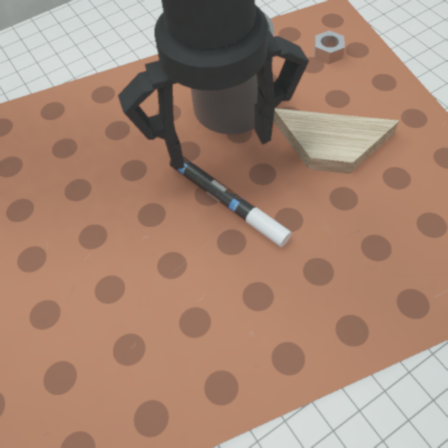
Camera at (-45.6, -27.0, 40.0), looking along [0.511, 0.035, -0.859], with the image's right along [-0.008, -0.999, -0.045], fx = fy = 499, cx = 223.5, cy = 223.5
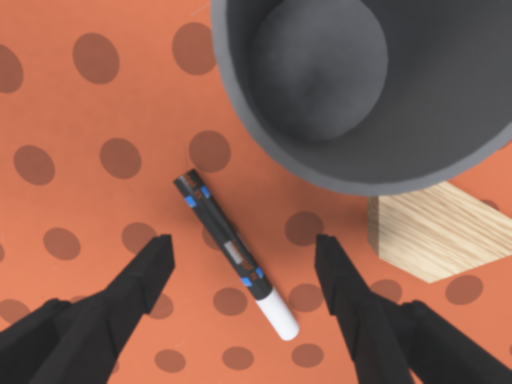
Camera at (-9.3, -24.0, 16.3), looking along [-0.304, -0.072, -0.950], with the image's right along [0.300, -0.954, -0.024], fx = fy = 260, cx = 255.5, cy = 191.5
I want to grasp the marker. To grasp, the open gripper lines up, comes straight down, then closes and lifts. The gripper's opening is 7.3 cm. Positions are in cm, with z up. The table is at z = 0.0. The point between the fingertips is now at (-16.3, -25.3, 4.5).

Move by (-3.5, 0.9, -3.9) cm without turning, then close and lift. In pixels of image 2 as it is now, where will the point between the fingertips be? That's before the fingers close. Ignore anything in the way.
(221, 259)

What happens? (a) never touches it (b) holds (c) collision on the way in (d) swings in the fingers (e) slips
b

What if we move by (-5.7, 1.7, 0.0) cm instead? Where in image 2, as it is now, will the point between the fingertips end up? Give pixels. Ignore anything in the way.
(186, 325)

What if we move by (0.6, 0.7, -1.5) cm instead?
(236, 224)

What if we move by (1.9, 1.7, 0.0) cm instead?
(221, 209)
